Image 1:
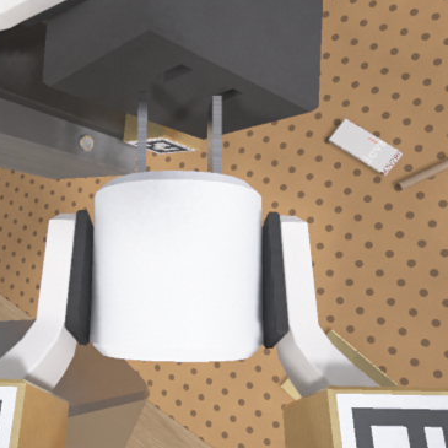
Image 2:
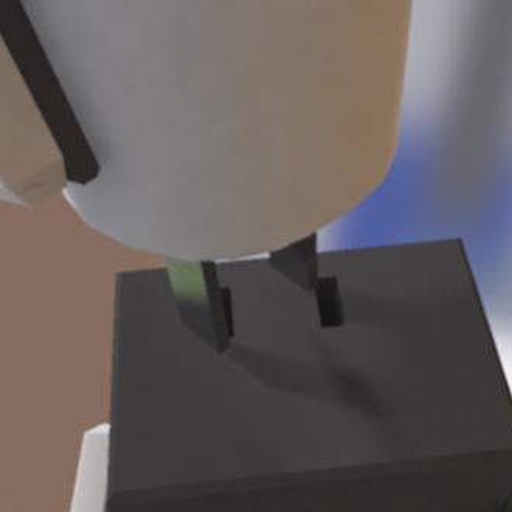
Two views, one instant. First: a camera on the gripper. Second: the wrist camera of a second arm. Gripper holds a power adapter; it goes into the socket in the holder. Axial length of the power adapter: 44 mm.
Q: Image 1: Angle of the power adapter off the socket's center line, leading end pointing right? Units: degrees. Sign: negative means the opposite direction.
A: -2.8

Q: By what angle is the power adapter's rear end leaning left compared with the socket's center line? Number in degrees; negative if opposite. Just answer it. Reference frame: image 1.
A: -2.8

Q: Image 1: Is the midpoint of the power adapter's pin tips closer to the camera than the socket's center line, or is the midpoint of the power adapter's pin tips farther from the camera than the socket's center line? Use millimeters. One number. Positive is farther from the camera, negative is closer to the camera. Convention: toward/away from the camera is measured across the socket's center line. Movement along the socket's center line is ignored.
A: -0.1

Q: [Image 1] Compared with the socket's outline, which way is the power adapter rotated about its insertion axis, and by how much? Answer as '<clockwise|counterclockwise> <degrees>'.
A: counterclockwise 37.6

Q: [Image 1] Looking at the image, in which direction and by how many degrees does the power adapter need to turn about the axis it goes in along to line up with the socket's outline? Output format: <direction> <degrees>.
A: clockwise 37.6

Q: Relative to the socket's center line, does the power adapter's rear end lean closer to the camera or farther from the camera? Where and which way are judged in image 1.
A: closer

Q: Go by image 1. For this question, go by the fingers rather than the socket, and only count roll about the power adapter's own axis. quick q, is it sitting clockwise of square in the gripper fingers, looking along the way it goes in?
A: yes

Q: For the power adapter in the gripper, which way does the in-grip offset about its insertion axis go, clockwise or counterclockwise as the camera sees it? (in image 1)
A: clockwise

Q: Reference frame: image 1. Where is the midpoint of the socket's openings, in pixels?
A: (198, 85)

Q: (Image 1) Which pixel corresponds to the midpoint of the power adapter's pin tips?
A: (178, 100)

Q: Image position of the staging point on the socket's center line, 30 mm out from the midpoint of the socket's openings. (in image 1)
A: (188, 254)

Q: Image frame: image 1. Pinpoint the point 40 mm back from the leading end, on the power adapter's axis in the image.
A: (176, 329)

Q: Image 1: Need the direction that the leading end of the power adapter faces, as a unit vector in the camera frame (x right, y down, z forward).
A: [0.02, -0.99, 0.13]

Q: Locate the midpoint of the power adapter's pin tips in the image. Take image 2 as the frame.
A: (251, 306)

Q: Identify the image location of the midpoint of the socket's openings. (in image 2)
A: (274, 307)

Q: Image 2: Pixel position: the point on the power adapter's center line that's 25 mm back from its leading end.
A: (217, 56)

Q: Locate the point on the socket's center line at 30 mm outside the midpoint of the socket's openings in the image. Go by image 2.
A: (248, 17)

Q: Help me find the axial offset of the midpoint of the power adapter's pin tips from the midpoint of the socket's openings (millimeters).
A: 2.8 mm

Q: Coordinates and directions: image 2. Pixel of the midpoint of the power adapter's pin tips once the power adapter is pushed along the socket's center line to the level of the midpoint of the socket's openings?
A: (254, 323)

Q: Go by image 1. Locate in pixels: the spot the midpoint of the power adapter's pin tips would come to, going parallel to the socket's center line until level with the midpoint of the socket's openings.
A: (179, 84)
